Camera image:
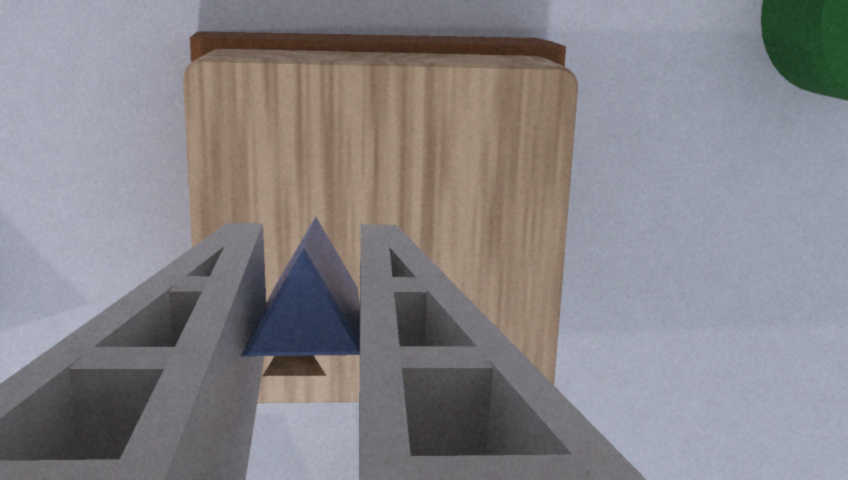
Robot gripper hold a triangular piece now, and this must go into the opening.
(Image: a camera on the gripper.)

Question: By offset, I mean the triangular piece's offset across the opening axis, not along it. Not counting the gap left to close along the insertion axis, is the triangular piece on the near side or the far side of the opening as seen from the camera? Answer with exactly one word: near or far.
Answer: near
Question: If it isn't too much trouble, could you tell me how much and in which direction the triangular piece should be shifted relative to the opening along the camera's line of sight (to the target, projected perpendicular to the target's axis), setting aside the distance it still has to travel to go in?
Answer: 27.4 mm away from the camera
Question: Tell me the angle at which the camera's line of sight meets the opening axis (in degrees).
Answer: 25°
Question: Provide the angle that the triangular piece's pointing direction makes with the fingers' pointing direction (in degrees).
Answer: 19°
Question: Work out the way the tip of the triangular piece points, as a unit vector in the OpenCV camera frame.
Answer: [-0.10, -0.10, 0.99]
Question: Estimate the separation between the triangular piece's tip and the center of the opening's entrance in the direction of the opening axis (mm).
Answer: 30.6 mm
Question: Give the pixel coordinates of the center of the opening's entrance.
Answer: x=294, y=359
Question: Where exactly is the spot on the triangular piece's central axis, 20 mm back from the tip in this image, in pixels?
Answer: x=310, y=288
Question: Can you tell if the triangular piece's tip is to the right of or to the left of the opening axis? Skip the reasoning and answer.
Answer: right
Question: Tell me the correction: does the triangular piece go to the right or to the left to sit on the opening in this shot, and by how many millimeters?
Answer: To the left, 1.1 millimeters
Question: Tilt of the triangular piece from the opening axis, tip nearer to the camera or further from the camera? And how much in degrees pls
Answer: further, 11°
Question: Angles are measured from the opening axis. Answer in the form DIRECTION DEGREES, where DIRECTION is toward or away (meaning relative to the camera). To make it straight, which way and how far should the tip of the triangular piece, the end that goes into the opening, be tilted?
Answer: toward 11
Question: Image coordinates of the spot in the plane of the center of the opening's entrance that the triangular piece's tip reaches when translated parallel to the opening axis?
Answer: x=323, y=201
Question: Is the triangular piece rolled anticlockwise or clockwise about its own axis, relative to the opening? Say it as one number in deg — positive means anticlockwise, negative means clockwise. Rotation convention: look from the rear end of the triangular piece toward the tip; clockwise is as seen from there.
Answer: 0
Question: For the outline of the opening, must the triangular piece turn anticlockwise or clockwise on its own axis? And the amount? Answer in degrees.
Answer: 0°
